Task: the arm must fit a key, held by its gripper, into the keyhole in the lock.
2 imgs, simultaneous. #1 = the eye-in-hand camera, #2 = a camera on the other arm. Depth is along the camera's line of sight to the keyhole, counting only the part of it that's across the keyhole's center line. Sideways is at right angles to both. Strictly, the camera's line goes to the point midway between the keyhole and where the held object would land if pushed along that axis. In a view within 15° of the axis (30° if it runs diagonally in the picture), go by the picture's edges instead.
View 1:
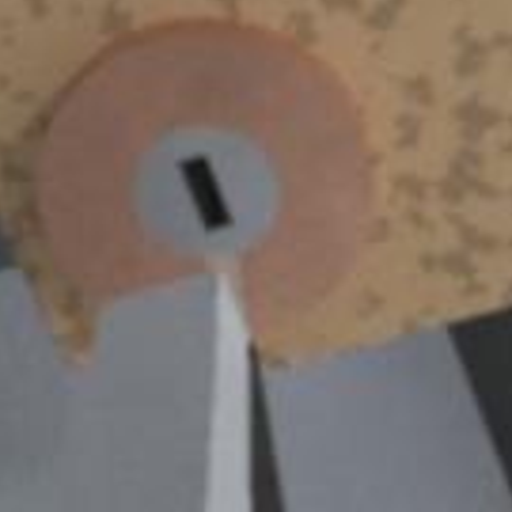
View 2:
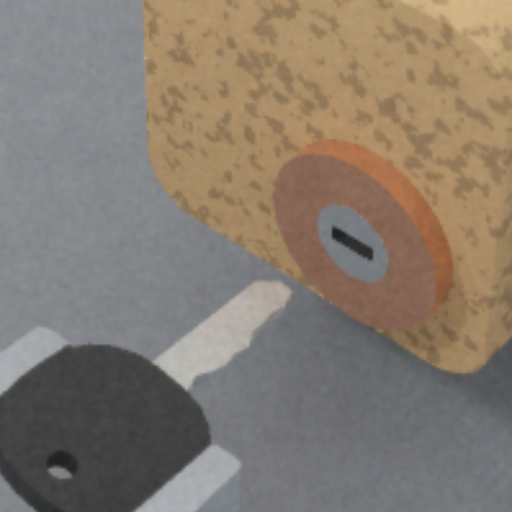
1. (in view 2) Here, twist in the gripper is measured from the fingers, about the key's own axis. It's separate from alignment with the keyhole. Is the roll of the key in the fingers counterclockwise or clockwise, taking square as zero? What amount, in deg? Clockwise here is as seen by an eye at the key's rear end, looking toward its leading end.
Clockwise, 11°

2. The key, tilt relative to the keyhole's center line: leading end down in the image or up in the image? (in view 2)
Down

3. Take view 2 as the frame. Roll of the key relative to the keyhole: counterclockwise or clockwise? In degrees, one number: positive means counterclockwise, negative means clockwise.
-11

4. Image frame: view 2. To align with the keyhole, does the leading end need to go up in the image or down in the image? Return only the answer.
Down

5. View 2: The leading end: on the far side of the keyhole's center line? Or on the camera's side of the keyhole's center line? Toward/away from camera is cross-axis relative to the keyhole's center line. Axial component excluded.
Camera's side

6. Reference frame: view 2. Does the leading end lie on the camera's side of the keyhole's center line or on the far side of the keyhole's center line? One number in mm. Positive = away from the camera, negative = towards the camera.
-2.2

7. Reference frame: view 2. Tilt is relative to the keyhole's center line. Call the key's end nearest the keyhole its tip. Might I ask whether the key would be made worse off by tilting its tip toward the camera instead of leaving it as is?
No

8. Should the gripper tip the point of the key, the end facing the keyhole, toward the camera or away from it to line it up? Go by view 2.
Toward the camera

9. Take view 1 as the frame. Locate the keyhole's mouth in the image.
[205, 193]

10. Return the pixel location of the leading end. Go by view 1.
[224, 272]

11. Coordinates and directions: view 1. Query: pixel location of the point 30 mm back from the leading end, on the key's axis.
[257, 492]

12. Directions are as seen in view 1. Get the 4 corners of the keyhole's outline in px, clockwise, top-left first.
[177, 161], [206, 153], [234, 224], [205, 232]

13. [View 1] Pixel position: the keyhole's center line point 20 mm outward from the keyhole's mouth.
[189, 309]

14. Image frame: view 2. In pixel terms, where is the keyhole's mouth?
[352, 243]

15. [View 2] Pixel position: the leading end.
[284, 291]

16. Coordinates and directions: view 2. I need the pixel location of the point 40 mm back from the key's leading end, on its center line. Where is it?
[86, 451]

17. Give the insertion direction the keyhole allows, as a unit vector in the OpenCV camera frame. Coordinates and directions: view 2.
[0.63, -0.43, 0.65]

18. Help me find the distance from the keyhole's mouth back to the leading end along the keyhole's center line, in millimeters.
15.4 mm

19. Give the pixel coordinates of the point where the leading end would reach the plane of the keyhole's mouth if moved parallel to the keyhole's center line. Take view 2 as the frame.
[353, 230]

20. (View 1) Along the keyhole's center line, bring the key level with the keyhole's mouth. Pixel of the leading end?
[233, 186]
